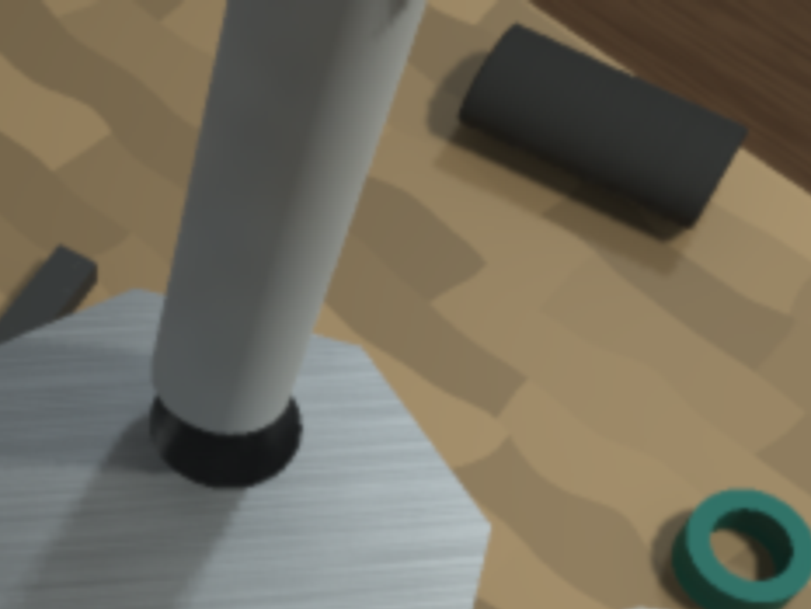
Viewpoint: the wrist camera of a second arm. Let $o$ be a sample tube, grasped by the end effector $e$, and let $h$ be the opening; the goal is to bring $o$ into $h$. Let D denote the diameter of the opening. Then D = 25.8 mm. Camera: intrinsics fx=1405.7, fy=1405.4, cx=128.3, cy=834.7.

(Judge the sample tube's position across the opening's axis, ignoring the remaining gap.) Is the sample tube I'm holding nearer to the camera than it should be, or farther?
It's farther than it should be.

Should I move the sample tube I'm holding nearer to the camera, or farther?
I should move it nearer.

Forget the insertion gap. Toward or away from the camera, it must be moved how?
Toward the camera

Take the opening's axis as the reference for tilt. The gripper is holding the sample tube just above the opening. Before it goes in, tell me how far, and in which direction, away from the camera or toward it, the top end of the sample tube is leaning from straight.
5 degrees, away from the camera

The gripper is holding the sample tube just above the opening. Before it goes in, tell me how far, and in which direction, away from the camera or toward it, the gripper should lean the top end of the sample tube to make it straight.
5 degrees, toward the camera

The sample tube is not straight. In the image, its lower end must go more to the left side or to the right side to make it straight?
right

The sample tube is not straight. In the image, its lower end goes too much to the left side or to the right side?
left

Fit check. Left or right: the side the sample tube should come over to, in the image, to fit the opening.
Right
